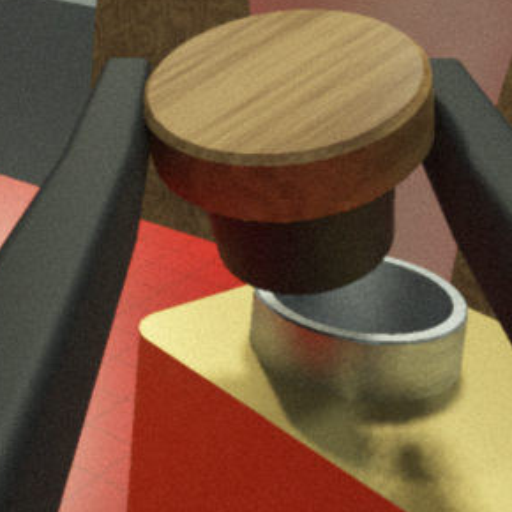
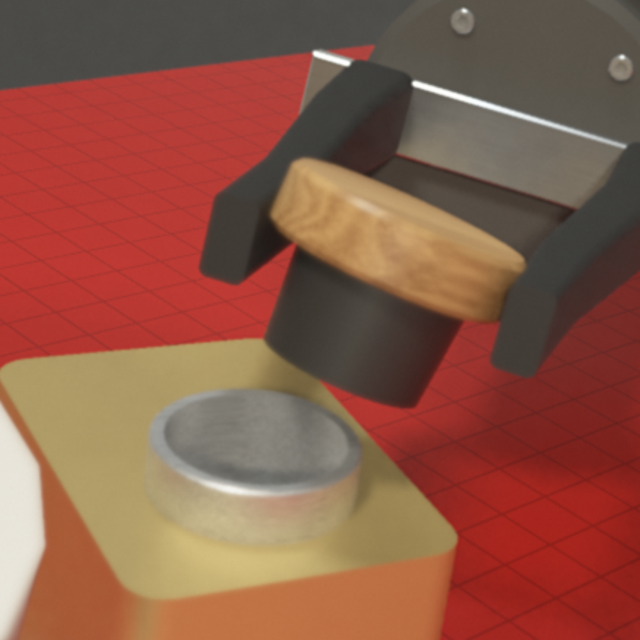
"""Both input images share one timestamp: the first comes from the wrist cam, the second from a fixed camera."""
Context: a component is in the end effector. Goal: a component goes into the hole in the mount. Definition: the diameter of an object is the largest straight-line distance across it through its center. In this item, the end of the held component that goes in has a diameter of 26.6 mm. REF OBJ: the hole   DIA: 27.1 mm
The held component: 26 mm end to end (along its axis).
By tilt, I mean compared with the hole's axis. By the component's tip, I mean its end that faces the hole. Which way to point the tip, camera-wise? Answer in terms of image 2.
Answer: Away from the camera.

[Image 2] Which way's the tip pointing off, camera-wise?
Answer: Toward the camera.

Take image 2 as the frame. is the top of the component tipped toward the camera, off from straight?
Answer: no

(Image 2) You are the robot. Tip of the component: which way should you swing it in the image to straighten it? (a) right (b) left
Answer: a

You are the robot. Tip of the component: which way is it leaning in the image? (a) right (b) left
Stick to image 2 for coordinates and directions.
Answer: b

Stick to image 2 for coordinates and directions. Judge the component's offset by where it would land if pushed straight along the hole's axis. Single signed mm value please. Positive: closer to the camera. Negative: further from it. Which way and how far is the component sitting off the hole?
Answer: -4

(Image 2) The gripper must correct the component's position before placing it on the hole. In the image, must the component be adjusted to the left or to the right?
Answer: To the left

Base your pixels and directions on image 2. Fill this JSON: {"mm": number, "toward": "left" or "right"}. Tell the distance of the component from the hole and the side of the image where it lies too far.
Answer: {"mm": 11, "toward": "right"}
